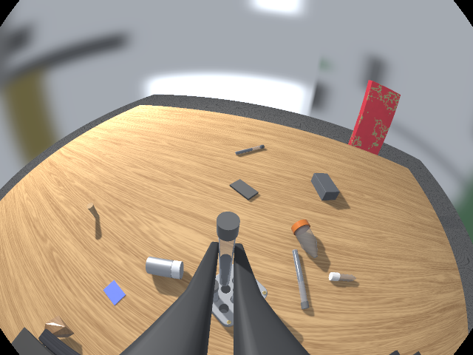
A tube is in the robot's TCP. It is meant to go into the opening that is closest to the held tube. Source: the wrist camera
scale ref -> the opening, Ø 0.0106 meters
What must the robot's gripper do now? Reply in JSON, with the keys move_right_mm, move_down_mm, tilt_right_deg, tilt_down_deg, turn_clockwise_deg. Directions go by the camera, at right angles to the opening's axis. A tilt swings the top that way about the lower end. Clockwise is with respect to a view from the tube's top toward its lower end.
{"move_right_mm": 2.2, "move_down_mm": -2.3, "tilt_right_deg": 0, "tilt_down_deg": 0, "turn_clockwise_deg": 0}
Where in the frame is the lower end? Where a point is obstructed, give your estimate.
[224, 281]
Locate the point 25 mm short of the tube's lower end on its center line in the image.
[224, 273]
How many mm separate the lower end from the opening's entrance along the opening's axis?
Unclear from nearly end-on: about 22 to 43 mm. A side view would settle it.
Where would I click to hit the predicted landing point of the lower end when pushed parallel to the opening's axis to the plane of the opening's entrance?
[223, 290]
